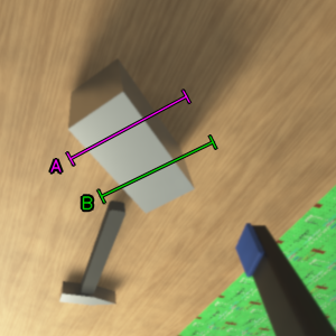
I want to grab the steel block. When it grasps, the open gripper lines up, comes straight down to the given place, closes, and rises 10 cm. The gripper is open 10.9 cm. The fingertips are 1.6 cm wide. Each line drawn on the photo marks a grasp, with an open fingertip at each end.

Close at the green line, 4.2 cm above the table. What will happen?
It swings in the fingers, since they grip too far from its center of mass.
